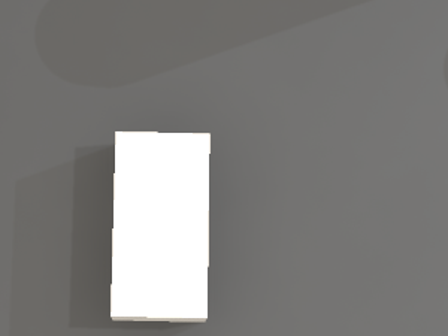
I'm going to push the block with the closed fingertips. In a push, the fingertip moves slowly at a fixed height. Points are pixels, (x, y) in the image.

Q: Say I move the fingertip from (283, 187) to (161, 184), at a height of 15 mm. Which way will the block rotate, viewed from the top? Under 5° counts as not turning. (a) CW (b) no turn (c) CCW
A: c
